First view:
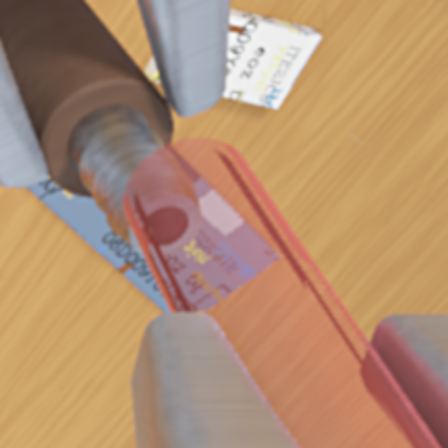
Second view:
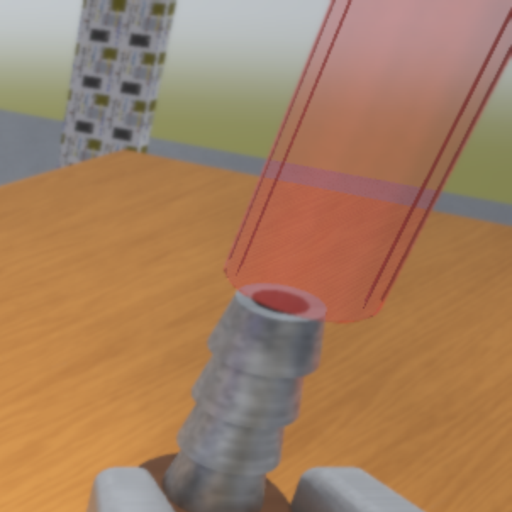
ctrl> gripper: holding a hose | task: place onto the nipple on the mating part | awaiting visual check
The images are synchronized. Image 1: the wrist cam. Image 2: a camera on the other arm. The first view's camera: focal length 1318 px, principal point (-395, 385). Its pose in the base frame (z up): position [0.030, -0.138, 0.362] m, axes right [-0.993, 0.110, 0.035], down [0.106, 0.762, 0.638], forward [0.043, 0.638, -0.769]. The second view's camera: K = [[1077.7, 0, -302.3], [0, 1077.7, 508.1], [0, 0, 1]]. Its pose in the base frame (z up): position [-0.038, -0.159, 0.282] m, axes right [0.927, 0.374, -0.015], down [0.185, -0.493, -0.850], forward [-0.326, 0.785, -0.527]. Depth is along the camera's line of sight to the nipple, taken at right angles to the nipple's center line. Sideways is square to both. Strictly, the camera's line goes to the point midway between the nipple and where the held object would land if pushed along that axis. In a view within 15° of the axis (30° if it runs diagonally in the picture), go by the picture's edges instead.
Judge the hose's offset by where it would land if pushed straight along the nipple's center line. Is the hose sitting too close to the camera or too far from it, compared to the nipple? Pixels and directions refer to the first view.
Too close
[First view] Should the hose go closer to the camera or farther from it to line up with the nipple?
Farther
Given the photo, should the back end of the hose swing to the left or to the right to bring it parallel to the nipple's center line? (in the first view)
Right
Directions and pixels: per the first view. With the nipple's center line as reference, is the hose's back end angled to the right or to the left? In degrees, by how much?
3° left
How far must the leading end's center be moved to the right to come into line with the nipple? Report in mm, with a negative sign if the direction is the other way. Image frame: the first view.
-3.4
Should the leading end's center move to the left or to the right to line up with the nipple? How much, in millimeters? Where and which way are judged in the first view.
3.4 mm left
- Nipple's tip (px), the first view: (165, 226)
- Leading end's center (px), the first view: (185, 191)
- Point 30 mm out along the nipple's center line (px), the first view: (277, 391)
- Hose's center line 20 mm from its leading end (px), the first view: (245, 297)
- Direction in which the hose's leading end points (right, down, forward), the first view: [0.09, -0.58, 0.81]
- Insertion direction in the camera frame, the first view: [0.03, -0.57, 0.82]
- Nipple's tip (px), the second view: (280, 301)
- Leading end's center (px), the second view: (299, 288)
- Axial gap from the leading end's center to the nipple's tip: 4.1 mm
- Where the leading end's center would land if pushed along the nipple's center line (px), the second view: (283, 332)
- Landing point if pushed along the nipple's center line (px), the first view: (172, 173)
